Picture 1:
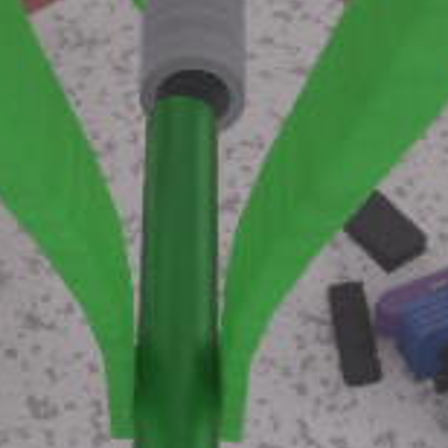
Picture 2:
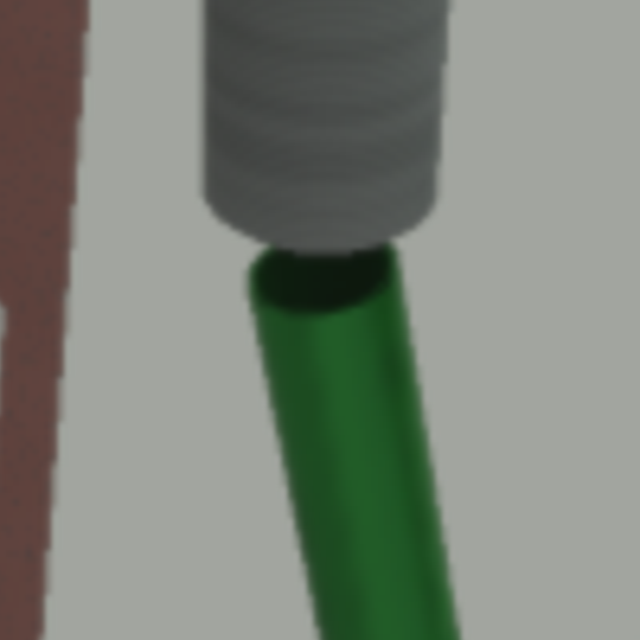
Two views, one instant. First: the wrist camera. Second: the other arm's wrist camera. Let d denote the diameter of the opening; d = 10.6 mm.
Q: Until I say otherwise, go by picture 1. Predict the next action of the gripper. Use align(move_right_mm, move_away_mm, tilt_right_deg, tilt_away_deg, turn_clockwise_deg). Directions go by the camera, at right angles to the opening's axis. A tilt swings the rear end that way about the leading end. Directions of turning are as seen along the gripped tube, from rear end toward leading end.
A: align(1.5, 0.4, 0, 10, 0)
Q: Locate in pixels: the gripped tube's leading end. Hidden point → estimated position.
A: (182, 128)
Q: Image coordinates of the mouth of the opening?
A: (192, 99)
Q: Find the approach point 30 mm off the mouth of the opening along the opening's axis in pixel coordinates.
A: (191, 278)
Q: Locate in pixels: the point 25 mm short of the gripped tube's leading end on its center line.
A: (179, 254)
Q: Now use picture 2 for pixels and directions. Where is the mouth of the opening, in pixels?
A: (319, 184)
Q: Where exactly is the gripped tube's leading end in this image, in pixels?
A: (322, 269)
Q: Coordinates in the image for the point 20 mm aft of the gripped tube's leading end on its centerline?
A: (366, 509)
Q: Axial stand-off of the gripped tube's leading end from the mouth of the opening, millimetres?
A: 5.5 mm
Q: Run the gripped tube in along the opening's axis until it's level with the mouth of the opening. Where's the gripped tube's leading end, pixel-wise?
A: (324, 198)
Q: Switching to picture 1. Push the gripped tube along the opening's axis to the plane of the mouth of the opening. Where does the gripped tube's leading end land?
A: (182, 97)
